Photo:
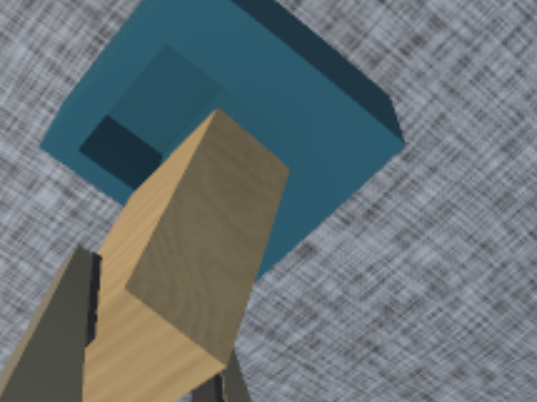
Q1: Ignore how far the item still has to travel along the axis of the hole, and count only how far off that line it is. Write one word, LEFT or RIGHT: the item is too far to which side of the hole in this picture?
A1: RIGHT
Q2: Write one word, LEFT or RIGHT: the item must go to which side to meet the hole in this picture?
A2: LEFT
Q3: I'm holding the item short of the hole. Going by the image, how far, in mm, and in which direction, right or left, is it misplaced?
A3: 16.2 mm, right
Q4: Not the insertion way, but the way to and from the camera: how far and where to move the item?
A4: 11.4 mm closer to the camera
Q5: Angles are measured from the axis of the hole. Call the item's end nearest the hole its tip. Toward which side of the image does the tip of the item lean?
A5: Right
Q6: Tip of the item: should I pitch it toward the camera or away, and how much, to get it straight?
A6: Away, 4°
